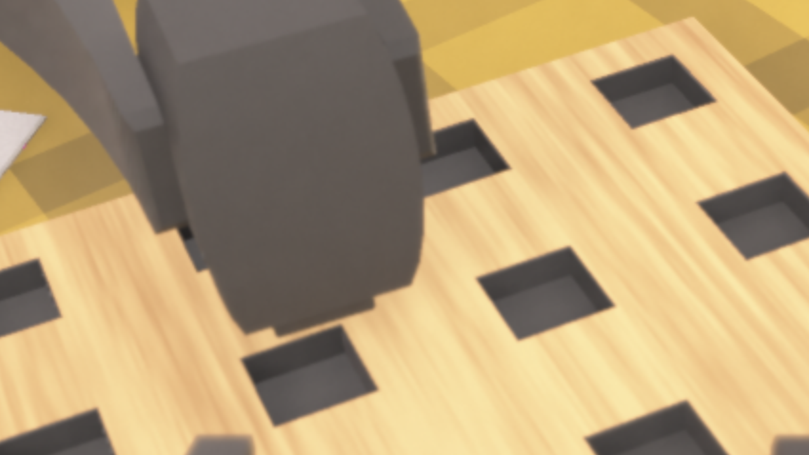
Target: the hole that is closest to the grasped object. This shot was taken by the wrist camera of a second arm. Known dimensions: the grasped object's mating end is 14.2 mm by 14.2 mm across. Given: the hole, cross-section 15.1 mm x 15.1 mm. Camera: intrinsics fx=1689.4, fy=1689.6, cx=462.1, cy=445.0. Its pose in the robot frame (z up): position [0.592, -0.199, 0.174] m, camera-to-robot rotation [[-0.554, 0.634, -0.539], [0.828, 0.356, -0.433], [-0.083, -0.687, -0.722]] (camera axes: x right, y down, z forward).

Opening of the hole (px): x=308, y=374
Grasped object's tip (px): x=312, y=296
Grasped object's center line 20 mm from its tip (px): x=287, y=174
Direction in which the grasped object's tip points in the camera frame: [0.11, 0.74, 0.67]
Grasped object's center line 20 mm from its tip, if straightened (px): x=290, y=181
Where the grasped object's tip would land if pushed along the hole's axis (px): x=324, y=354
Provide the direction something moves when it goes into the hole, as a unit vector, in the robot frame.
[0.00, 0.00, -1.00]
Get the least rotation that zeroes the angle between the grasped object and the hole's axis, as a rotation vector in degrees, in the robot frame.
[-4, 3, 0]
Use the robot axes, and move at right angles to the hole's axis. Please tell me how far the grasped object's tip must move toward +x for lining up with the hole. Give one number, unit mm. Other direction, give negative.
4.3
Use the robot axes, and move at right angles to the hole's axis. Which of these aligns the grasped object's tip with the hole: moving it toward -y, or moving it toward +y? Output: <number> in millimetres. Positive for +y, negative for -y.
0.5
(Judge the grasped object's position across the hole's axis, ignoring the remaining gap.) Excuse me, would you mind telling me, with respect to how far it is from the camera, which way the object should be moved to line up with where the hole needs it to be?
Nearer the camera
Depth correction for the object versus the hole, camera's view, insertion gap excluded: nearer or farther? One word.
nearer
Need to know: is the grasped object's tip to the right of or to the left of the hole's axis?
Right
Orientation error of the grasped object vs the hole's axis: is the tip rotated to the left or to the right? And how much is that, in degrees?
1° right
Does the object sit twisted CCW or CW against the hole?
It sits twisted 3° CW.
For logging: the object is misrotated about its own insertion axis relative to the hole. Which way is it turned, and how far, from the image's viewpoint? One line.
clockwise 3 degrees
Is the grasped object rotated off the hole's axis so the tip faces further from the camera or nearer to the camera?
Nearer
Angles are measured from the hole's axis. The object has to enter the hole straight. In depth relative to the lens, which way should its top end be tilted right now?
Toward the lens
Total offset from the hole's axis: 4.3 mm
